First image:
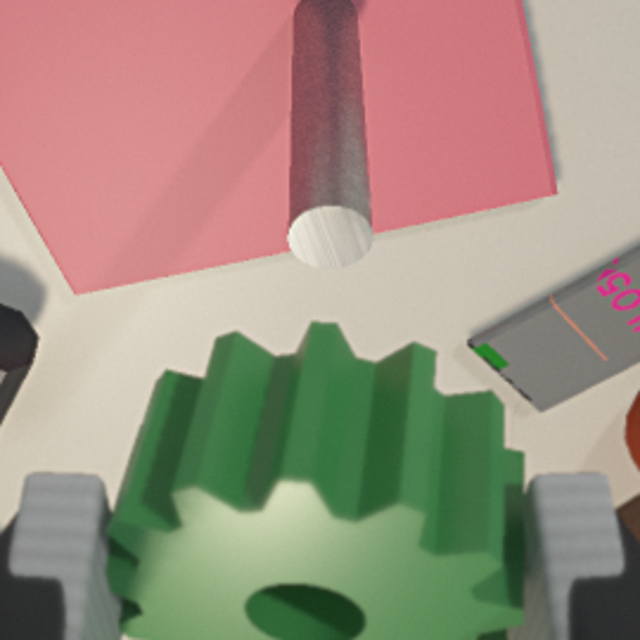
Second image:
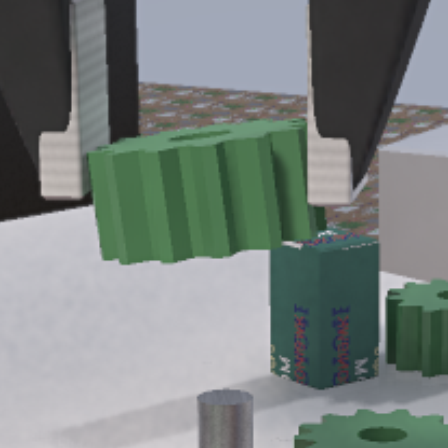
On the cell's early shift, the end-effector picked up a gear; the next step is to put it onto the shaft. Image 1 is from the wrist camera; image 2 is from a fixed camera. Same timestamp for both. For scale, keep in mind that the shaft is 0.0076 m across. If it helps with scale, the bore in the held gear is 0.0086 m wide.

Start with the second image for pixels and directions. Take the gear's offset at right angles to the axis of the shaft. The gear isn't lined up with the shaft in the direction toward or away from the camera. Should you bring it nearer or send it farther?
Farther
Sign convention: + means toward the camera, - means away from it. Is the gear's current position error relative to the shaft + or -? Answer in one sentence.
The error is +.
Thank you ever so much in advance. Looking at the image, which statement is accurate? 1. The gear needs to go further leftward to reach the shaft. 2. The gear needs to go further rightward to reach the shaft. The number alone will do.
2
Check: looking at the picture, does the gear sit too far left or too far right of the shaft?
Too far left
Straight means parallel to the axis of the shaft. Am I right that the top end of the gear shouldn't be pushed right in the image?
No
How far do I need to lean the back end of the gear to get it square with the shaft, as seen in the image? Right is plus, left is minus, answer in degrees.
7°
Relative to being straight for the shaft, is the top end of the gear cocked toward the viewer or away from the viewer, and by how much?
Away from the viewer, 5°
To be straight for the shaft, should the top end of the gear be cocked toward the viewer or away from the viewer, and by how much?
Toward the viewer, 5°
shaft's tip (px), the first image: (330, 238)
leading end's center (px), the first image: (329, 463)
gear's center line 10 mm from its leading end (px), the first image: (313, 567)
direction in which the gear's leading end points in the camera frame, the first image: [0.14, -0.58, 0.80]
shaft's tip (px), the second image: (224, 397)
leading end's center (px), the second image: (214, 242)
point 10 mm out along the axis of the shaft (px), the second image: (223, 326)
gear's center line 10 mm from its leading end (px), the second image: (204, 167)
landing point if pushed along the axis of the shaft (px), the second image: (217, 404)
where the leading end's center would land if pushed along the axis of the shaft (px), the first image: (326, 265)
